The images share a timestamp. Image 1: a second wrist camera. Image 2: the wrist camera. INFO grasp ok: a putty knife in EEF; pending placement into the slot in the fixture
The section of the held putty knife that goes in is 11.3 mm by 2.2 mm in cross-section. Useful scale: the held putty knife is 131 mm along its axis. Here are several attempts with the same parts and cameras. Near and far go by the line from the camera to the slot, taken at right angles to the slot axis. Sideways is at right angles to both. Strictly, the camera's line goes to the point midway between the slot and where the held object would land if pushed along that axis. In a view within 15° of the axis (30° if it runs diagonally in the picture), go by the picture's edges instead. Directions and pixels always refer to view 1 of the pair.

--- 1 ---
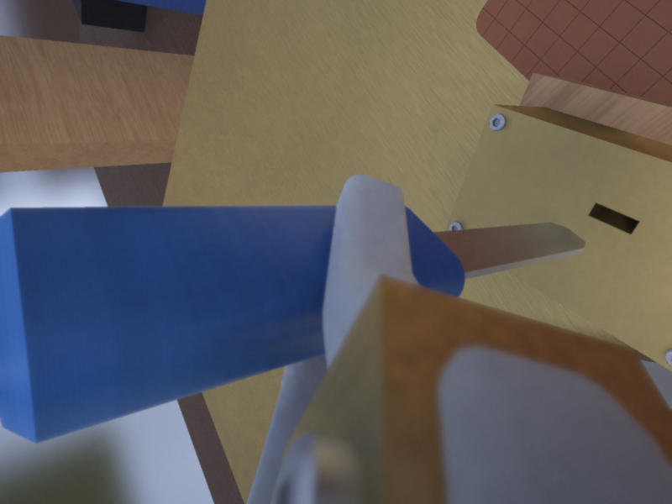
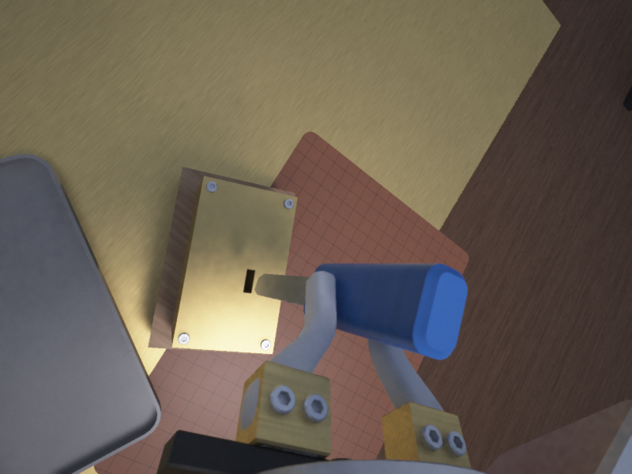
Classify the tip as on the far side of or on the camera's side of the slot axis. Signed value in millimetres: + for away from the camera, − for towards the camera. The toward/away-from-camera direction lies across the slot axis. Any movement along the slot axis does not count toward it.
2
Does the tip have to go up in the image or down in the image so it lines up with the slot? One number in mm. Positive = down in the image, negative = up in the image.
0
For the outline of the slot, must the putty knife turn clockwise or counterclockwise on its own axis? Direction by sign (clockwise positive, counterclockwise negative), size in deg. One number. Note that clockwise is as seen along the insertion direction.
-11.3
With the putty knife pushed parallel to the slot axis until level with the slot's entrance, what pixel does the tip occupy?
[608, 221]
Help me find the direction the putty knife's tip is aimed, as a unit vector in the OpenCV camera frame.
[0.77, -0.08, 0.63]

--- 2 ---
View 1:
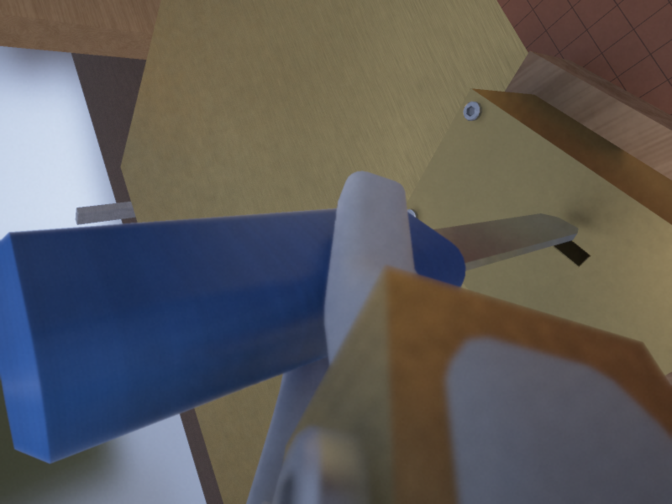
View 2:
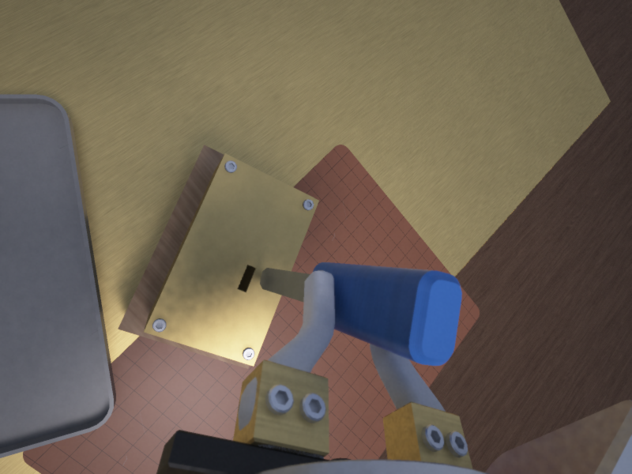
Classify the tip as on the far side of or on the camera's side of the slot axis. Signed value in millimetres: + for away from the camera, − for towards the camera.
-5
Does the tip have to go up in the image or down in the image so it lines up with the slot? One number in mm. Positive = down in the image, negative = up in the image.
6
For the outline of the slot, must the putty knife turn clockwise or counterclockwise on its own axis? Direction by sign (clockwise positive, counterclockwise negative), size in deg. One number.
10.4
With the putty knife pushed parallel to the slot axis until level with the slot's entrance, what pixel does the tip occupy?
[571, 222]
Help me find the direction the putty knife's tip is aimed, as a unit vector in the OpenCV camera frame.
[0.75, -0.13, 0.65]

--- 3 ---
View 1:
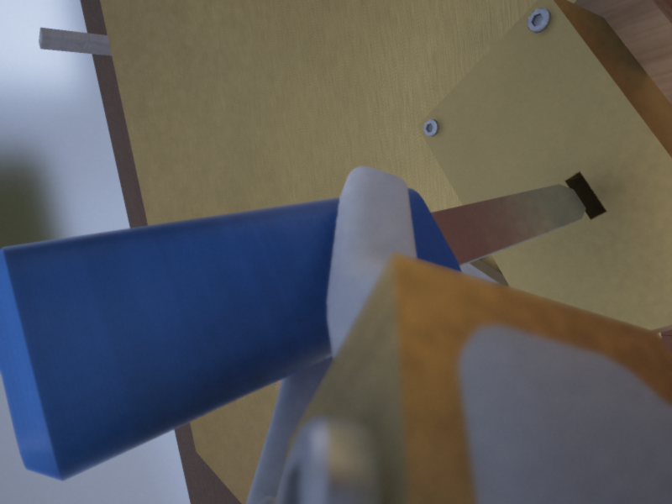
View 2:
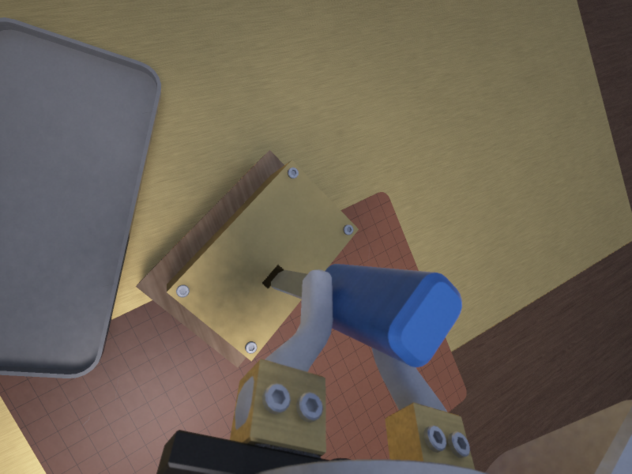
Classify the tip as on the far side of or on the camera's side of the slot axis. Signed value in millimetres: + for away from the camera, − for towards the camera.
0
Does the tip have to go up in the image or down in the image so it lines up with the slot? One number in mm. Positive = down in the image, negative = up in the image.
-1
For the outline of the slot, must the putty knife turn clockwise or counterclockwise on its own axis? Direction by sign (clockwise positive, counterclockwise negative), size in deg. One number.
0.0
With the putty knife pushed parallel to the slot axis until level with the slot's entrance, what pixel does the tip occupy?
[585, 197]
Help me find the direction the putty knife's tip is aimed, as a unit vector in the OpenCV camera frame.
[0.77, -0.20, 0.61]

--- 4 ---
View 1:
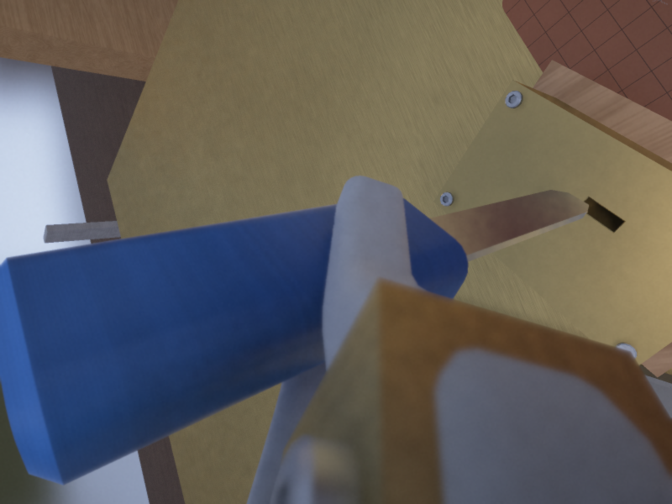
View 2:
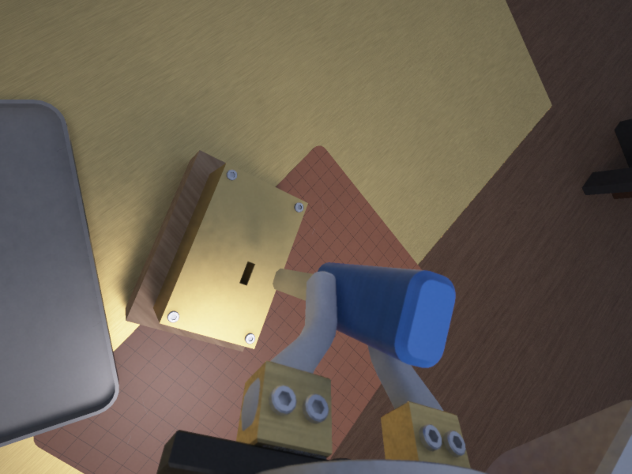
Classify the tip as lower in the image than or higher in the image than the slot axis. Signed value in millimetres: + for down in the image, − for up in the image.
-6
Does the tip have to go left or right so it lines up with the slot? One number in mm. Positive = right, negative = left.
-1
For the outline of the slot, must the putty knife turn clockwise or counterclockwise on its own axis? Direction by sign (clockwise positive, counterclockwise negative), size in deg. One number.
4.1
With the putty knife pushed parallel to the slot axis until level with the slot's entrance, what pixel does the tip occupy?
[606, 197]
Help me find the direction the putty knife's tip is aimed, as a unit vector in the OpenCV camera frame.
[0.77, -0.20, 0.61]

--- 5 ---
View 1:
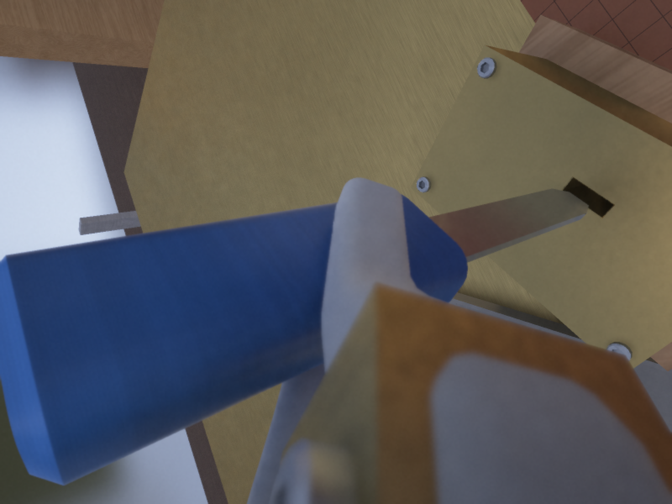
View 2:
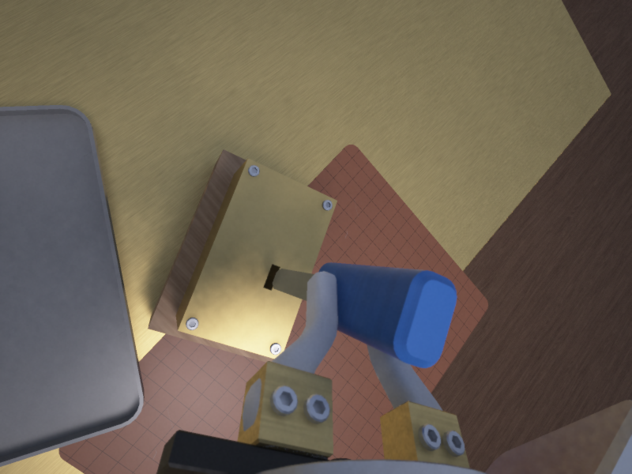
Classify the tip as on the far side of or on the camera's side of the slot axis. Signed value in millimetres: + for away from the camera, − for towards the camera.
0
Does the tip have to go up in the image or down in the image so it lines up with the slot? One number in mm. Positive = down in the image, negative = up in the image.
0
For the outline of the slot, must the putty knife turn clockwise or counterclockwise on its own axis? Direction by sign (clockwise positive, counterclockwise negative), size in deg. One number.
0.0
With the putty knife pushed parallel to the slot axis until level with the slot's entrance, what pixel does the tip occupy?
[586, 197]
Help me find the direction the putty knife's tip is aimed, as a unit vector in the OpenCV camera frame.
[0.77, -0.20, 0.61]
